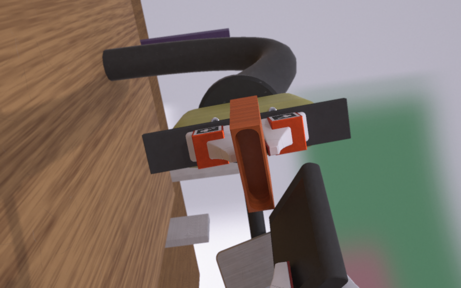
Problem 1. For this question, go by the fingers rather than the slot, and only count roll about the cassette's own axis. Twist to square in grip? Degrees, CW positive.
-28°

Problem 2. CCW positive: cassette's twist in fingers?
-28°

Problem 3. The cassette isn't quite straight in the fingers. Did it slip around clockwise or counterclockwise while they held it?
It slipped around clockwise, 28 degrees.

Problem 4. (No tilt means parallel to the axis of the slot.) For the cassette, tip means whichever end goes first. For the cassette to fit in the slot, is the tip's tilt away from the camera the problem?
No

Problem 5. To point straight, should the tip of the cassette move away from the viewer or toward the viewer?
away

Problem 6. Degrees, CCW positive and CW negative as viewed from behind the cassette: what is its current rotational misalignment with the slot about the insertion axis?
-28°

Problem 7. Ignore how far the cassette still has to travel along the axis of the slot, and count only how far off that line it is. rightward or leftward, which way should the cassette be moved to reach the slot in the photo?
leftward

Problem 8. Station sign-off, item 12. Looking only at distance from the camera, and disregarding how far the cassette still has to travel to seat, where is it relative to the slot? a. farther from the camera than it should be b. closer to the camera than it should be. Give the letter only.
a
